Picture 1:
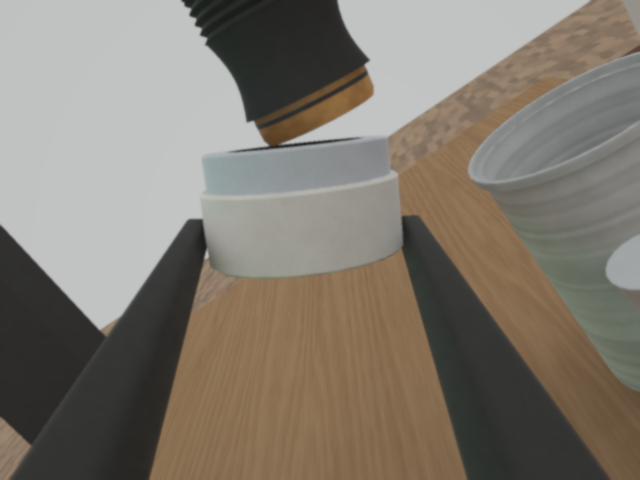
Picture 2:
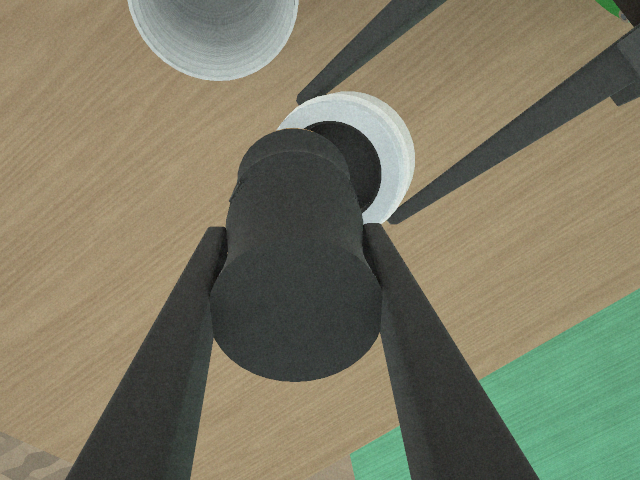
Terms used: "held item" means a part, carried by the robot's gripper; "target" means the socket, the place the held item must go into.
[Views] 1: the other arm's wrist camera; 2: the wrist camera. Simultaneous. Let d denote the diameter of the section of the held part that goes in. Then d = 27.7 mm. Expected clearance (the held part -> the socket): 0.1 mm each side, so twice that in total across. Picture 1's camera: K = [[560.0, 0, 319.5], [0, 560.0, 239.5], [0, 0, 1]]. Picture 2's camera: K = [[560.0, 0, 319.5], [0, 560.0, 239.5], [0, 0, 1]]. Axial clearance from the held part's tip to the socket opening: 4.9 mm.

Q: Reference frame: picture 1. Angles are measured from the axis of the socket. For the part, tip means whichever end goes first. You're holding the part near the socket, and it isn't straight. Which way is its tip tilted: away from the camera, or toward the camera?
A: away

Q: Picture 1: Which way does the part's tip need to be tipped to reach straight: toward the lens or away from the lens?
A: Toward the lens, by 6.6°.

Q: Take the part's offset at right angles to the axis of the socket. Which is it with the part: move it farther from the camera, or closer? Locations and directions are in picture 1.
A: Move it closer to the camera, 7 mm.

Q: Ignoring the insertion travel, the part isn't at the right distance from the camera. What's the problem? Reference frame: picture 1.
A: It's too far from the camera.
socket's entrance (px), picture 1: [294, 144]
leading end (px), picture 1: [320, 119]
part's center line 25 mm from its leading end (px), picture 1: [269, 12]
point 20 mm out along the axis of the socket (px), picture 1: [283, 48]
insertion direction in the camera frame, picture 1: [0.10, 0.97, 0.20]
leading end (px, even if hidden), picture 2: [293, 173]
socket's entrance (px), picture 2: [330, 173]
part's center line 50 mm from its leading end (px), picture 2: [295, 266]
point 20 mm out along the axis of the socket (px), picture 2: [311, 187]
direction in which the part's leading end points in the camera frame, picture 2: [-0.05, -0.48, 0.88]
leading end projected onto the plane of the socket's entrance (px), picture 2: [298, 170]
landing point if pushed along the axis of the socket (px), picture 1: [323, 140]

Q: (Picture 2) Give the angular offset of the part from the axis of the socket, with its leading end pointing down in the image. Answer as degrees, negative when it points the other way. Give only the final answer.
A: -11.0

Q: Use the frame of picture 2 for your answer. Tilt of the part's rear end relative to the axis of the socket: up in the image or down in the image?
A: down
